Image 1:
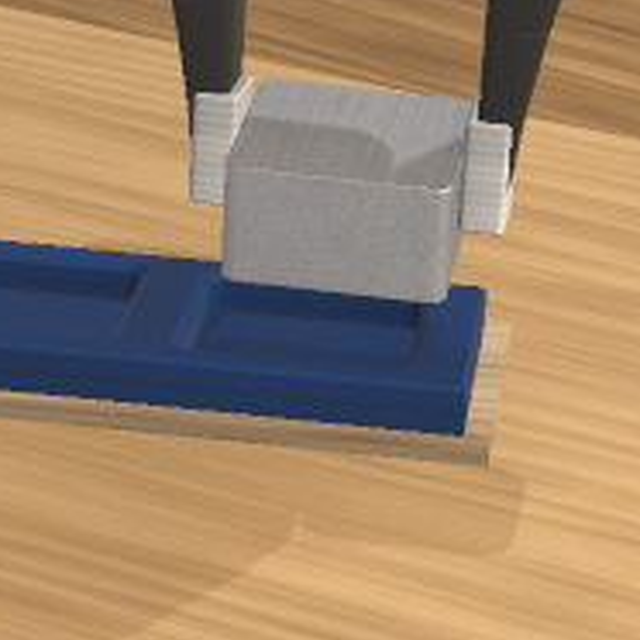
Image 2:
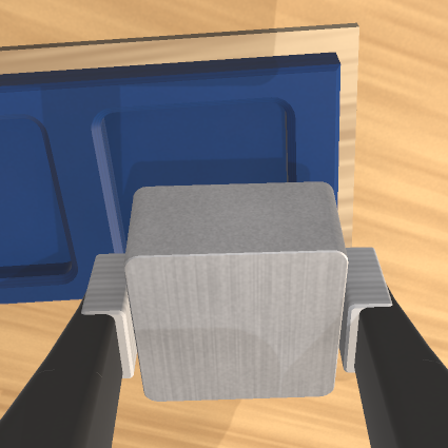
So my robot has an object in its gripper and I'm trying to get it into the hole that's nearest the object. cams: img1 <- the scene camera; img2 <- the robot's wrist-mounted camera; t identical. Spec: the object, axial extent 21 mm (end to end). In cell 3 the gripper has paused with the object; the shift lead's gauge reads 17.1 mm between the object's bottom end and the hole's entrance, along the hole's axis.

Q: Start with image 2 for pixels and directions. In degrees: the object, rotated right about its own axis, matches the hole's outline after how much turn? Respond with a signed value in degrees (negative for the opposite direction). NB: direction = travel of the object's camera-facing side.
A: -2

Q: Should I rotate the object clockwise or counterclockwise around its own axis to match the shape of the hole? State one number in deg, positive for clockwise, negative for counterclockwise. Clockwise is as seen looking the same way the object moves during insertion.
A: -2
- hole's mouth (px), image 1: (305, 318)
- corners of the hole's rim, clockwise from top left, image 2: (97, 116), (286, 104), (290, 264), (125, 274)

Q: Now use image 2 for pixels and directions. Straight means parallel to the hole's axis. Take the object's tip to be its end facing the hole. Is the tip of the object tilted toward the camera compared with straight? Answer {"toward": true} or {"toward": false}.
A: {"toward": true}

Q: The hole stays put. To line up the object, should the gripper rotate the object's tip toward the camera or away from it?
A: Rotate the tip 7° away from the camera.
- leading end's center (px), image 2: (235, 261)
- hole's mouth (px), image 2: (200, 195)
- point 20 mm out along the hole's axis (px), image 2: (197, 242)
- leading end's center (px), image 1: (347, 243)
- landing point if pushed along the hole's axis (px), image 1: (341, 335)

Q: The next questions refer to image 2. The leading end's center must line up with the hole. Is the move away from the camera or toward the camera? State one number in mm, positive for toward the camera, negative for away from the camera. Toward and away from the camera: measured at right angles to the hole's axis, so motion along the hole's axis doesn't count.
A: 6

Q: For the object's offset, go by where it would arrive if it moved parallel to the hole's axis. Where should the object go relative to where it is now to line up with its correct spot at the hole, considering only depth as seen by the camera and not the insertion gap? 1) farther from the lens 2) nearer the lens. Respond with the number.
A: 2
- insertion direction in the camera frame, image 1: [-0.07, 0.94, 0.33]
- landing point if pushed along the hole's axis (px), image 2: (234, 221)
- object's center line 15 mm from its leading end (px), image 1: (352, 165)

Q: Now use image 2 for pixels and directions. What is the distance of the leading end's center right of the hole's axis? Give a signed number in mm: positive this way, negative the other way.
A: 8
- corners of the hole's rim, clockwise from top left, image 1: (212, 271), (424, 292), (406, 367), (179, 345)

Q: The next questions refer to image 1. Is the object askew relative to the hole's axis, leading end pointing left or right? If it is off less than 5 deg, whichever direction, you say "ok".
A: ok

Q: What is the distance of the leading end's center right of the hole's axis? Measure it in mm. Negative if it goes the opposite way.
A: 6
